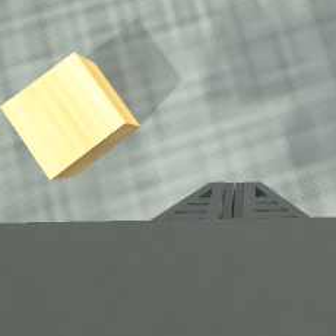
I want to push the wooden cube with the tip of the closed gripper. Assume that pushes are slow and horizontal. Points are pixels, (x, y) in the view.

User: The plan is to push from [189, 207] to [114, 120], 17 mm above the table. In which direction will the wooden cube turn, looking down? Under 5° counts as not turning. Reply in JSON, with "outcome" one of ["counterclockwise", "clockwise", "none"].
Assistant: {"outcome": "counterclockwise"}
